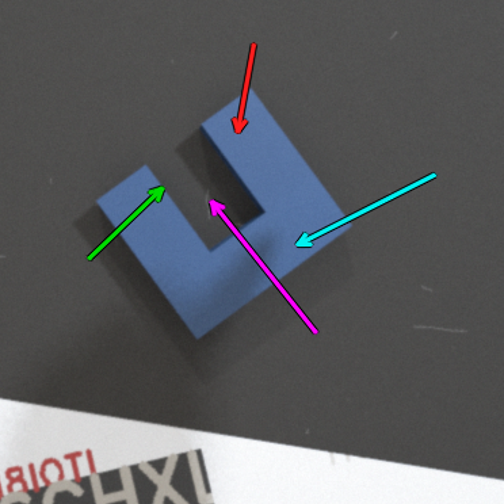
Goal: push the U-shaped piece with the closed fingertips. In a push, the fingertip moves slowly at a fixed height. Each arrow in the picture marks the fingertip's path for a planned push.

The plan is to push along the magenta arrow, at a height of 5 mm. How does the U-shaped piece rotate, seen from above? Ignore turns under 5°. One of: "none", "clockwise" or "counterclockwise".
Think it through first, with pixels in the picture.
The push goes from (315, 331) to (212, 202).
In the picture, it goes mostly up.
The center of mass is at (227, 220).
The push's line passes through the center of mass.
Pushing up, through the center of mass, slides it with almost no turn.
Answer: none
